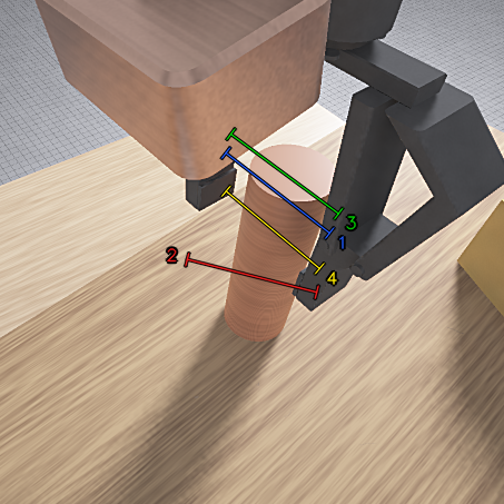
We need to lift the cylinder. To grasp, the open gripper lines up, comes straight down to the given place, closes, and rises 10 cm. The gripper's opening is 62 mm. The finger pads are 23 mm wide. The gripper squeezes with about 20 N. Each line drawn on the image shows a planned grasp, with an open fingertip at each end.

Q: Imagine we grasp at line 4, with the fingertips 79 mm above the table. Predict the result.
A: It's held firmly, and lifts cleanly.
